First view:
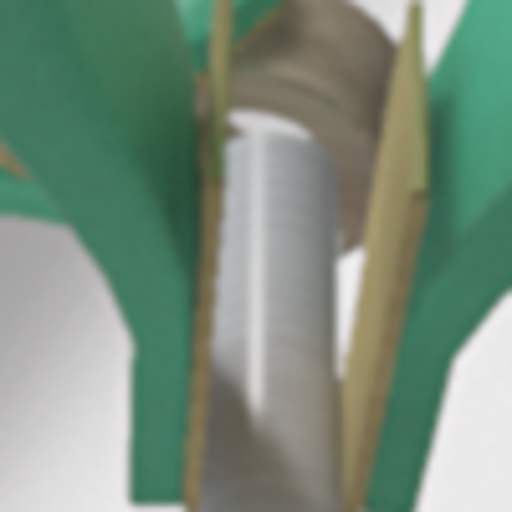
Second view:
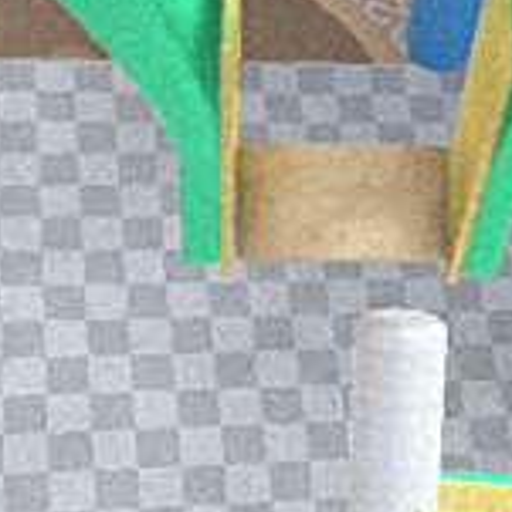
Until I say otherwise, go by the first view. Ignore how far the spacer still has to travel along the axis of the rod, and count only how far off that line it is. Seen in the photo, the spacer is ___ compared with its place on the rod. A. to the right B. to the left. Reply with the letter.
B

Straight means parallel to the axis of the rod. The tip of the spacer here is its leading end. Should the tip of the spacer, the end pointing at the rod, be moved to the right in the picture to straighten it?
Yes

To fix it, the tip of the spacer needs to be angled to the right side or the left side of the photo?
It needs to be angled to the right side.

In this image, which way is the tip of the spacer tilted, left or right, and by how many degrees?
Left, 12 degrees

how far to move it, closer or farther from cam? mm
closer, 6.0 mm

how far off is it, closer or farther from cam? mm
farther, 6.0 mm
